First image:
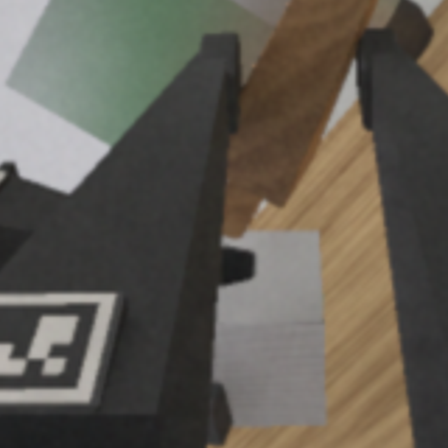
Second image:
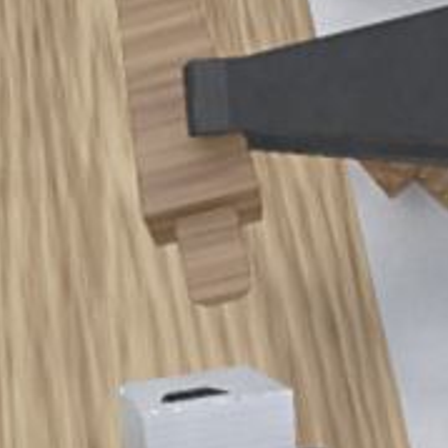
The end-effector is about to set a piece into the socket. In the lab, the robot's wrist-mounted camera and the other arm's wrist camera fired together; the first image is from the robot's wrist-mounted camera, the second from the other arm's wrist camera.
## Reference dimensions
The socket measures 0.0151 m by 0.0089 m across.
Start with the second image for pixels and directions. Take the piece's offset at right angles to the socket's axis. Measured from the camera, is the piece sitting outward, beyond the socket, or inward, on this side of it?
Outward

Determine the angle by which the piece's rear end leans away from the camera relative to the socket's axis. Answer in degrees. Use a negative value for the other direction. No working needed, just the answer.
23

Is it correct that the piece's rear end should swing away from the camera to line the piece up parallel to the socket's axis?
No

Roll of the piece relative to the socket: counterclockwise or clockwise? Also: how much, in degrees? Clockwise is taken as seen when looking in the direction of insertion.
18 degrees clockwise

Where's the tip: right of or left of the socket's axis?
Right

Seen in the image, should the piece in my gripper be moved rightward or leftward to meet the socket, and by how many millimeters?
Leftward, 9 mm
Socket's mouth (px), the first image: [236, 265]
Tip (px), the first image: [230, 224]
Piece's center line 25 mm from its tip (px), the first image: [269, 141]
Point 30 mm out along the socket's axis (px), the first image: [229, 168]
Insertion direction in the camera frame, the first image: [0.05, 0.89, 0.45]
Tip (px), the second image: [223, 299]
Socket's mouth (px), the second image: [191, 394]
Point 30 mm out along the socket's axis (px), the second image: [178, 261]
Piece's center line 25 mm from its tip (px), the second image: [200, 194]
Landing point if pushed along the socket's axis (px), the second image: [230, 387]
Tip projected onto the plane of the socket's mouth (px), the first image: [235, 291]
